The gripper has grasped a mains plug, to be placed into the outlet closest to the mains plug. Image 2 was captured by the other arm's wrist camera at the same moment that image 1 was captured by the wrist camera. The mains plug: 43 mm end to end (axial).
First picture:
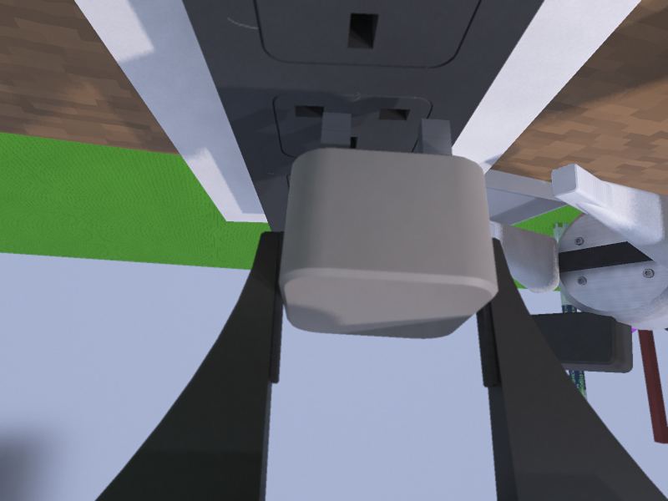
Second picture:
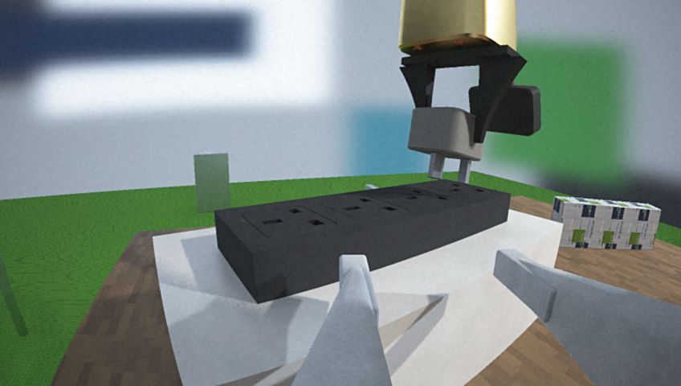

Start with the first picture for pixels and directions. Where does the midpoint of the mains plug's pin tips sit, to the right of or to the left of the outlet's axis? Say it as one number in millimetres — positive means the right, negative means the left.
+8.0
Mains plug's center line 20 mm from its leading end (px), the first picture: (379, 217)
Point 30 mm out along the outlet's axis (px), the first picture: (348, 234)
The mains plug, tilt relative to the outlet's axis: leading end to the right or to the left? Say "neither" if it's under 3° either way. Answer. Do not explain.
neither
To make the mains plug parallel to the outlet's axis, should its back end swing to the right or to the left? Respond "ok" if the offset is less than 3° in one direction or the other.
ok
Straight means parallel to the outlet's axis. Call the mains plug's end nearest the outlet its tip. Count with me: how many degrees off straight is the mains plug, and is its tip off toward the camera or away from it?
11 degrees, away from the camera.
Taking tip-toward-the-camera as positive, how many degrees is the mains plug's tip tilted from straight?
-11 degrees
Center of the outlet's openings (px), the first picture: (349, 131)
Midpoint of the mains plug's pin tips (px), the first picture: (379, 147)
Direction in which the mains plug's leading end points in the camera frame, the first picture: [0.05, -0.90, 0.42]
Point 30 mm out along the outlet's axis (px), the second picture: (421, 149)
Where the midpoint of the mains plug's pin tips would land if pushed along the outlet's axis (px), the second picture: (439, 196)
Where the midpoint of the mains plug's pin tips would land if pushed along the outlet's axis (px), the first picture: (379, 107)
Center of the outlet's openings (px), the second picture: (419, 196)
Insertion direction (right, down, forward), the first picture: [0.02, -0.97, 0.24]
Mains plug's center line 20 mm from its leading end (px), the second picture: (445, 148)
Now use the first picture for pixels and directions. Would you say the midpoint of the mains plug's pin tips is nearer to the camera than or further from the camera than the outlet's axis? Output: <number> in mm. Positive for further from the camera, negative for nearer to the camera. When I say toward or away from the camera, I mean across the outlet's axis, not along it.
-11.6
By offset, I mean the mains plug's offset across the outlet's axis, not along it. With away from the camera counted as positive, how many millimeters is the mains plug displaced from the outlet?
-11.6 mm
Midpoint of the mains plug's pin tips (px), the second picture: (440, 179)
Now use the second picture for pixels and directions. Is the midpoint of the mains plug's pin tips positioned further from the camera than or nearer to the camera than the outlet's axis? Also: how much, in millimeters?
5.2 mm further
